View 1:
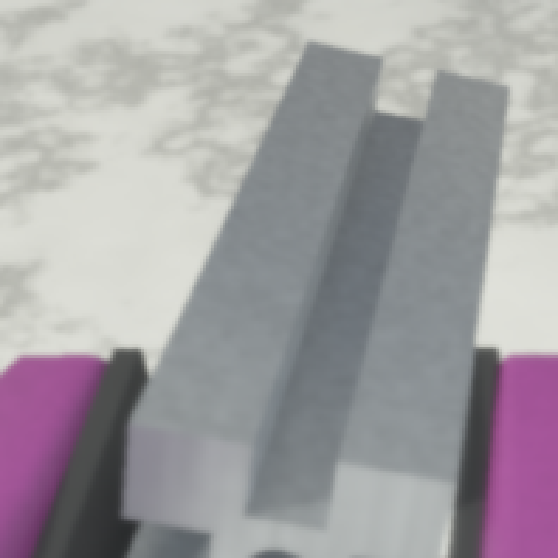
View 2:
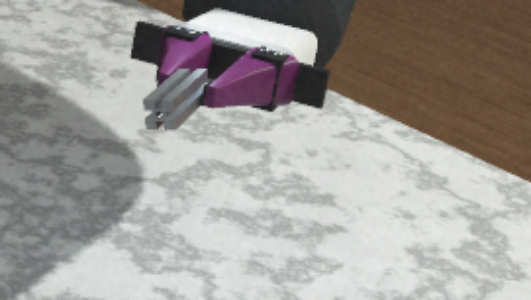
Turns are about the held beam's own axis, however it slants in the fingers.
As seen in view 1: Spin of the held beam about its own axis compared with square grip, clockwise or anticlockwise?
Clockwise
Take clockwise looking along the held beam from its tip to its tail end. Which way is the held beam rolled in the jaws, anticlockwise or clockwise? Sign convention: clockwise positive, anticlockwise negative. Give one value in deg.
-13.5
